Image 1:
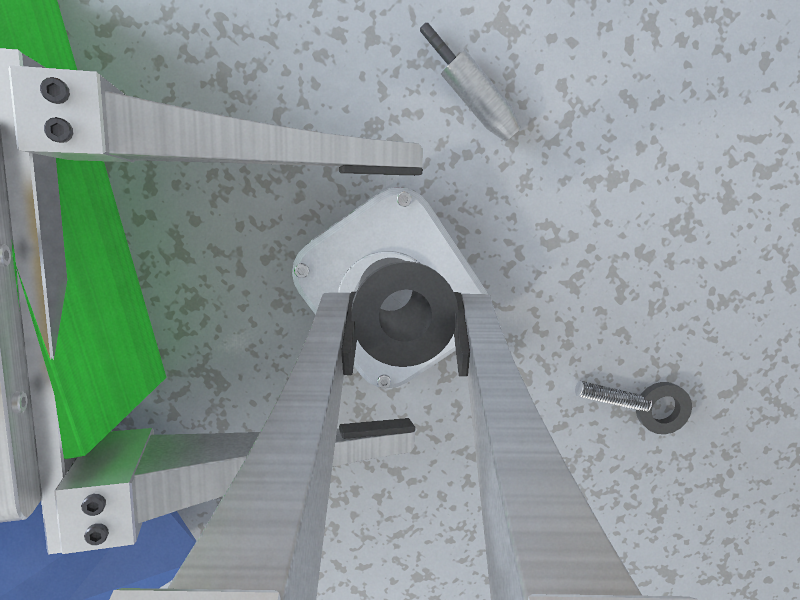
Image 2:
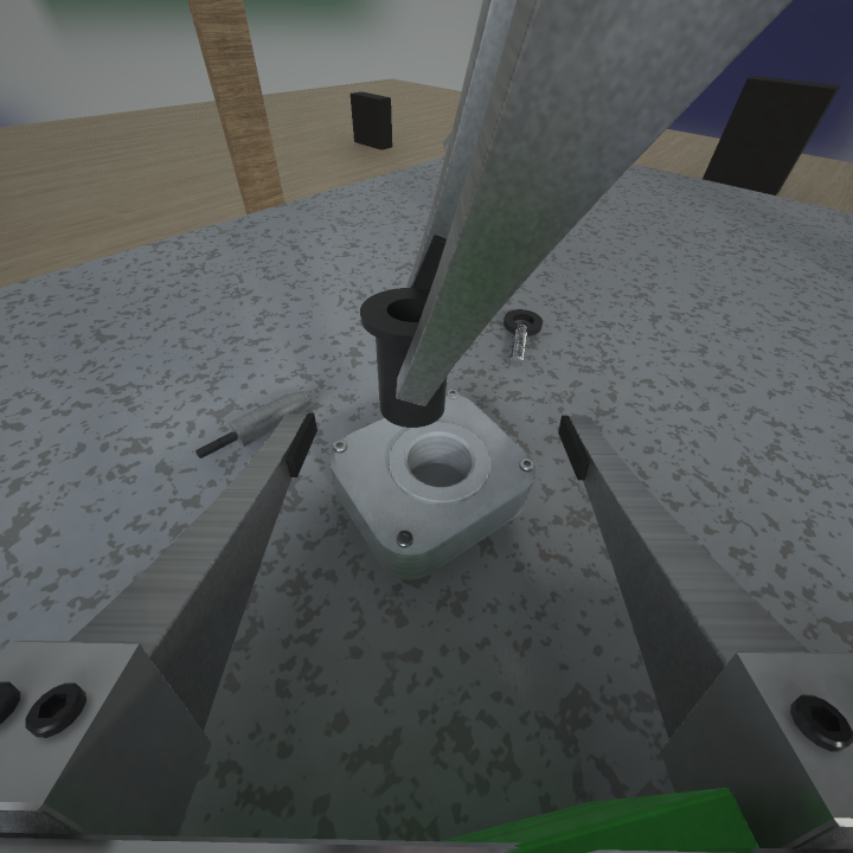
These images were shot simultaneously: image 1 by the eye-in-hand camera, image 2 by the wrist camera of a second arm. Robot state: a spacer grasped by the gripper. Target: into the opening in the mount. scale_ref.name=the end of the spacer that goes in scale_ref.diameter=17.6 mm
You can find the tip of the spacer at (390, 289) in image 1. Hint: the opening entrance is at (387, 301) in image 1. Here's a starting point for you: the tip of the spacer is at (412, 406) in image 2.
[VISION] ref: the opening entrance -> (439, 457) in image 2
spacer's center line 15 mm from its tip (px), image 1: (397, 302)
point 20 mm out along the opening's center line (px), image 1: (389, 318)
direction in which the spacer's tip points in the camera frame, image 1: [-0.13, -0.22, 0.97]
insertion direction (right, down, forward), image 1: [-0.05, -0.22, 0.97]
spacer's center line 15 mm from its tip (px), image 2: (412, 358)
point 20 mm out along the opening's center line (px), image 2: (443, 412)
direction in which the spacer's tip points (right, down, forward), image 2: [-0.04, 0.75, 0.66]
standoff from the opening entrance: 21.7 mm
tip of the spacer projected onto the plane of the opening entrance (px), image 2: (412, 456)
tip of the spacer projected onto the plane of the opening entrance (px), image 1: (388, 275)

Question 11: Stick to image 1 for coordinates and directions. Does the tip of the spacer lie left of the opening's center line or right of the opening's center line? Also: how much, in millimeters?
0.4 mm right

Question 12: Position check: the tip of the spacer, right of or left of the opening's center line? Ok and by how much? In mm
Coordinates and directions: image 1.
0.4 mm right

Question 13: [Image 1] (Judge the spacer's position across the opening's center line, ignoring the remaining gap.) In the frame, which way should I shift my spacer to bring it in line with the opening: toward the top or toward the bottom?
bottom

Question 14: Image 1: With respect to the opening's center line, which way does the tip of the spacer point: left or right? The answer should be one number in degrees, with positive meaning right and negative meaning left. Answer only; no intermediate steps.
-5

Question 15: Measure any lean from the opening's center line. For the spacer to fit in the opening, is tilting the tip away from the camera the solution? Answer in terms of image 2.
Yes

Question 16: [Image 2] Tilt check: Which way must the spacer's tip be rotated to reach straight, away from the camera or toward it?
The tip must be rotated 5° away from the camera.
